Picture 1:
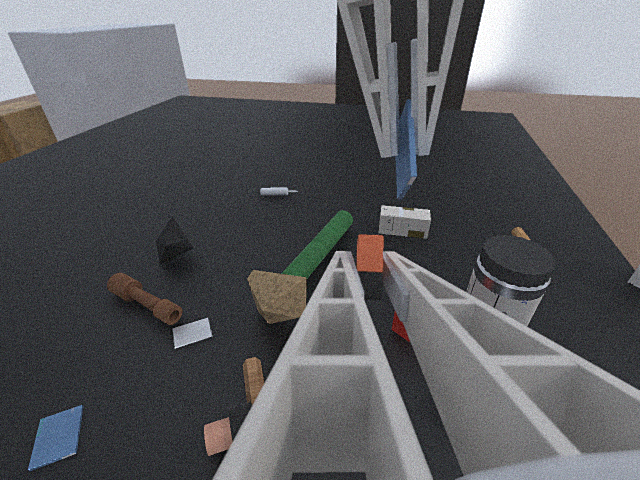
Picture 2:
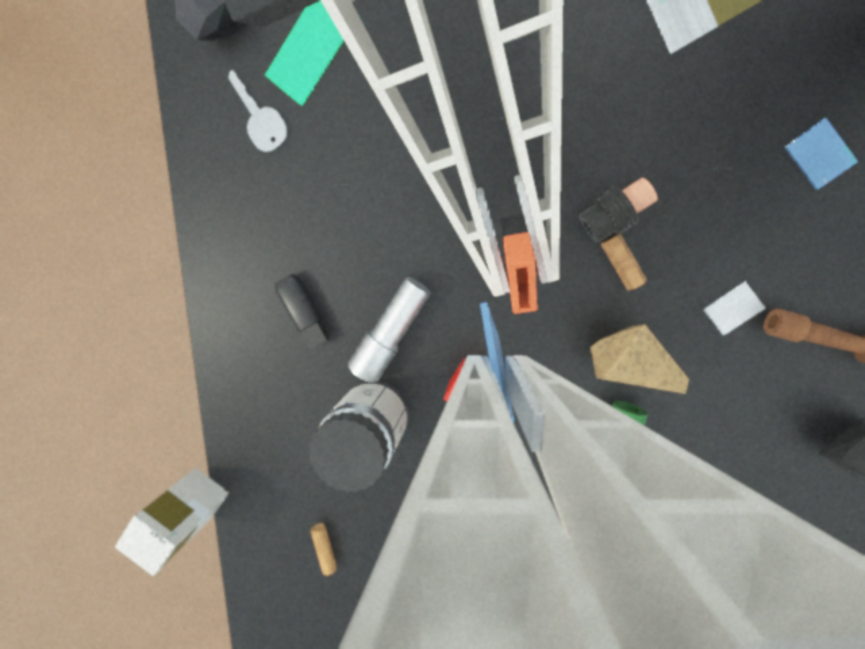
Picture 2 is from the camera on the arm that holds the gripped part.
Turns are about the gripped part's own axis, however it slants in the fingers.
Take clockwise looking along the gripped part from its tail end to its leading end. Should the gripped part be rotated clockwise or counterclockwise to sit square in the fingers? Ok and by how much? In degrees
17° clockwise
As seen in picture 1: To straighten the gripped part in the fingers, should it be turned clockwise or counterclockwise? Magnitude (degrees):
17° counterclockwise
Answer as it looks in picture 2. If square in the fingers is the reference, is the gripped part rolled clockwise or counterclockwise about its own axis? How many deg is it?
17° counterclockwise
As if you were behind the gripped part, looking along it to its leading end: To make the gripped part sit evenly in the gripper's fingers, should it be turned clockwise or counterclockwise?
clockwise
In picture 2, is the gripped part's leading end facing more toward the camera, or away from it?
away
